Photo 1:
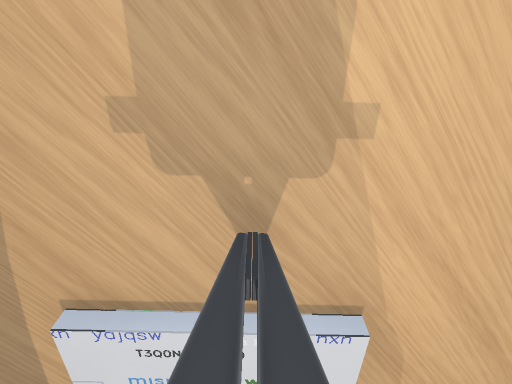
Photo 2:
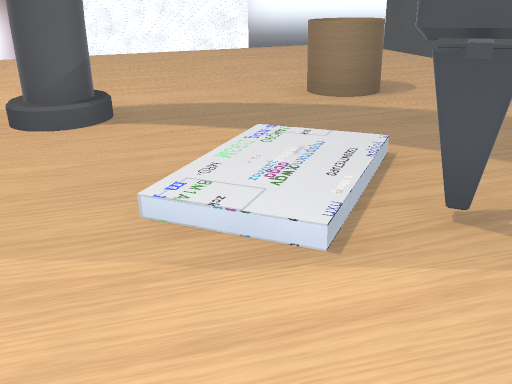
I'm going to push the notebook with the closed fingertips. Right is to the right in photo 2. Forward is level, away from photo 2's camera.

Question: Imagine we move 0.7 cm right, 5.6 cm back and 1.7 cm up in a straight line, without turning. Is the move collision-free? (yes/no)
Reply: yes
